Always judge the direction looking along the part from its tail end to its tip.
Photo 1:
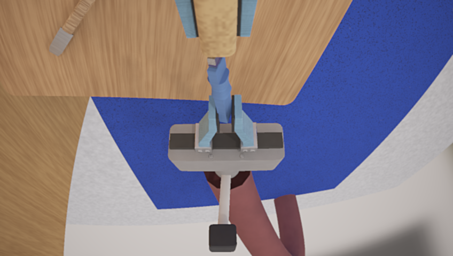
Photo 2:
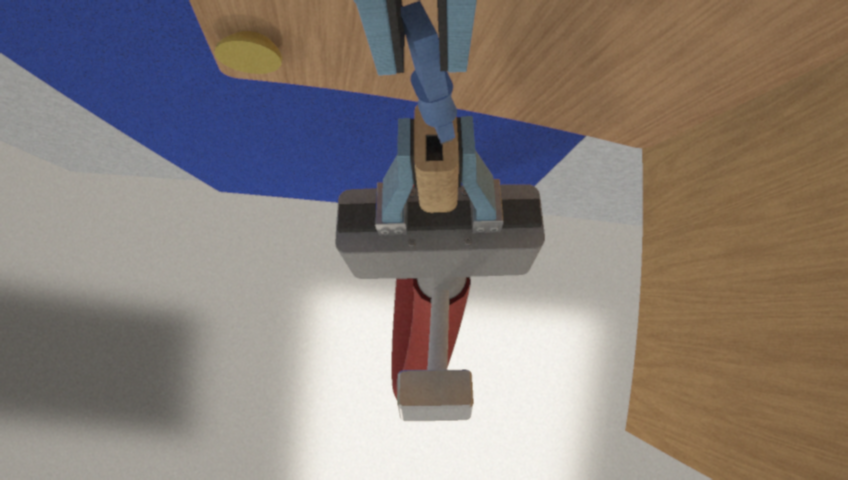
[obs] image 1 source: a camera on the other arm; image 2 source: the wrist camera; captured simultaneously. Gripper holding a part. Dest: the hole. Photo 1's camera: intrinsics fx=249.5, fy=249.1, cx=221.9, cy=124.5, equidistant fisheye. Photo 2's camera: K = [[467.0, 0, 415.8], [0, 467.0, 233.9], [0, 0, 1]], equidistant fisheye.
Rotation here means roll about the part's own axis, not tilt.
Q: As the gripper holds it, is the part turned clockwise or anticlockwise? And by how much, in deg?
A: 19 deg anticlockwise

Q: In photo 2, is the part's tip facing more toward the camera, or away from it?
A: away

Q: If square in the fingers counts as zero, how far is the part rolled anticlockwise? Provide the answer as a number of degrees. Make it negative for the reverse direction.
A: 19
